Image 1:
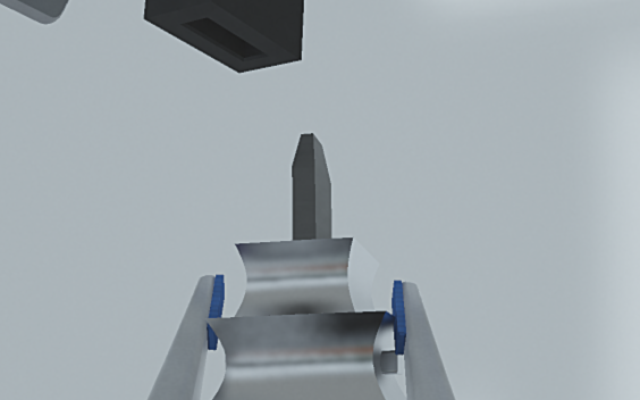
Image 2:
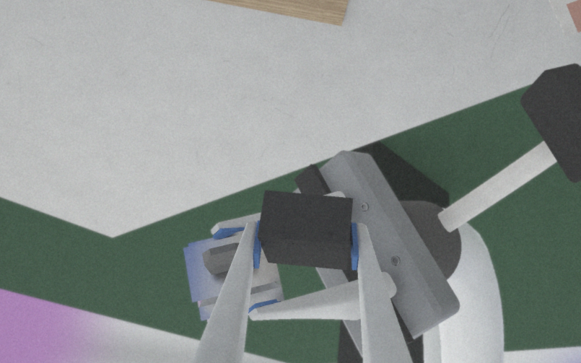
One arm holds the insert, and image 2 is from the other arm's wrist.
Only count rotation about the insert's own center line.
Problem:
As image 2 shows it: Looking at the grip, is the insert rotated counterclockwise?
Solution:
No

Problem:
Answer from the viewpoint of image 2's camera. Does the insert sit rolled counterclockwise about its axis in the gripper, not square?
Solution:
No

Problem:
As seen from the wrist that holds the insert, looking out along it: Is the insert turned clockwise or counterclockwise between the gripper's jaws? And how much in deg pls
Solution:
Counterclockwise, 13°
